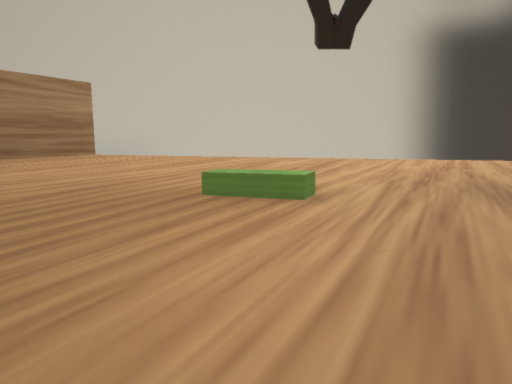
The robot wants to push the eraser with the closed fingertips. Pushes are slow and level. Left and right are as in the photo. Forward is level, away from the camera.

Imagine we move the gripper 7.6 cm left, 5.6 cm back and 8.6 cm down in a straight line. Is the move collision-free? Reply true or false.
true
